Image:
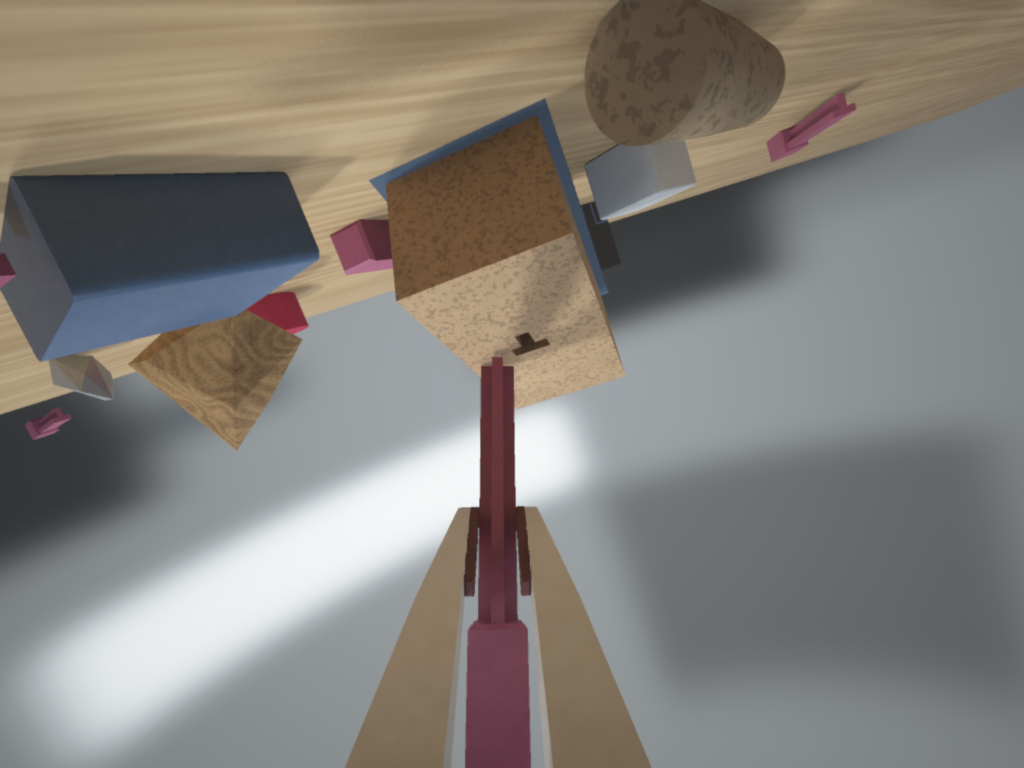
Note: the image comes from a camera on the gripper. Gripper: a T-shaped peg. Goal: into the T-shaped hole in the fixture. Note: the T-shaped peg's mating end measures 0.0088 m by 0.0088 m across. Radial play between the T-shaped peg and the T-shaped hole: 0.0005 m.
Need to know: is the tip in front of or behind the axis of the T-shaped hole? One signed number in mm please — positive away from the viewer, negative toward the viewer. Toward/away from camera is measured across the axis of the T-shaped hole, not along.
6
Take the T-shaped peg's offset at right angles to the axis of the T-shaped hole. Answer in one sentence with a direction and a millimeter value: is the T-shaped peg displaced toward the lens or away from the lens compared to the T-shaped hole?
It is displaced 6 mm away from the lens.
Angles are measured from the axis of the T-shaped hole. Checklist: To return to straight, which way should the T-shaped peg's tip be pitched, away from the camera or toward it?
The tip should be pitched 2° away from the camera.
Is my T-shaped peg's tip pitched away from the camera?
No.
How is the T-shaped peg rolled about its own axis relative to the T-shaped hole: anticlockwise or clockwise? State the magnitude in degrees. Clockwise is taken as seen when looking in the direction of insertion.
21 degrees clockwise
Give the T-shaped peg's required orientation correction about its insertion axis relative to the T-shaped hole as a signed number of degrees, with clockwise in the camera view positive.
-21°
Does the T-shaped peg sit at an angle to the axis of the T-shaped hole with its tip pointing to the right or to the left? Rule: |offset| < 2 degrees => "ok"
Right
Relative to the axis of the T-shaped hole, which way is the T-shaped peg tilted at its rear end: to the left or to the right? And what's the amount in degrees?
10 degrees left
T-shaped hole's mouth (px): (527, 342)
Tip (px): (497, 363)
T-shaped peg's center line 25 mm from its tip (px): (497, 457)
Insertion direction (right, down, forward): [-0.17, -0.89, 0.42]
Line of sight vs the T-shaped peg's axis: 66 degrees
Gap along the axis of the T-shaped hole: 1 mm
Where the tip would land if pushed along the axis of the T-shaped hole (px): (496, 360)
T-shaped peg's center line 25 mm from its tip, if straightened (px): (514, 454)
